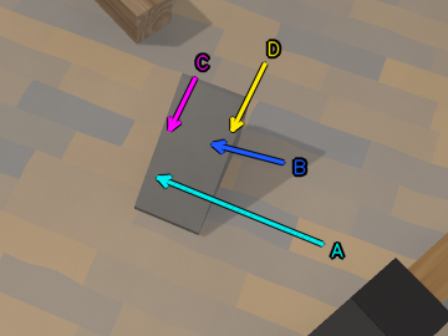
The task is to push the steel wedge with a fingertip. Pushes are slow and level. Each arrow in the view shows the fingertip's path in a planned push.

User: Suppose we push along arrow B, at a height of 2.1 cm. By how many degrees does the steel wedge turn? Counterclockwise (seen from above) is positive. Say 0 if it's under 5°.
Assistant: 0
